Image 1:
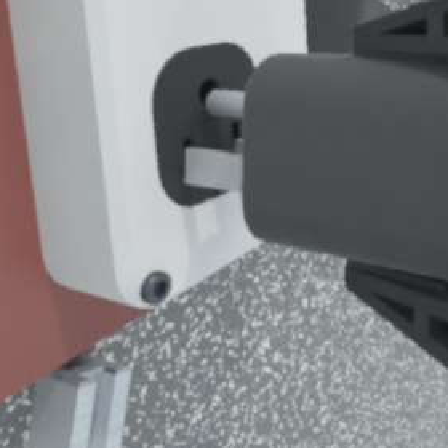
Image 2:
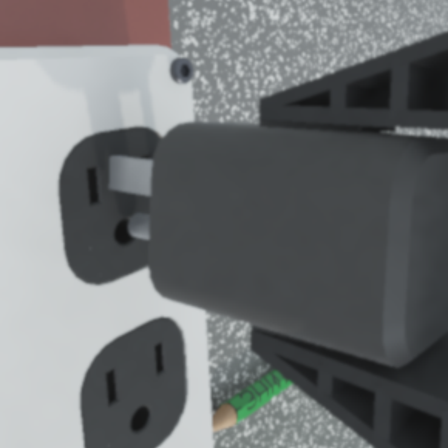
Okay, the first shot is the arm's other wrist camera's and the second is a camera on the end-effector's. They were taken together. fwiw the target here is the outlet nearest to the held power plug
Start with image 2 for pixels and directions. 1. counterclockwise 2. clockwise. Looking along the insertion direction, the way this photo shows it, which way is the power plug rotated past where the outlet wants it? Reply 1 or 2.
2
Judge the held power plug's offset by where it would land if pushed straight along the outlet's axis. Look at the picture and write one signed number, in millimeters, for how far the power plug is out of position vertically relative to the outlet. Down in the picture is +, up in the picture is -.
-2 mm
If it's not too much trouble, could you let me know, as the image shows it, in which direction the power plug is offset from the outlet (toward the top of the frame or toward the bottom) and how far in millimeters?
Toward the top of the frame, 2 mm
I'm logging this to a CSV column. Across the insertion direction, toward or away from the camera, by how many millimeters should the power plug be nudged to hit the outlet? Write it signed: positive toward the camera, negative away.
1
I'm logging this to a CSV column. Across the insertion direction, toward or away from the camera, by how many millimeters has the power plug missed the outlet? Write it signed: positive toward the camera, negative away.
-1
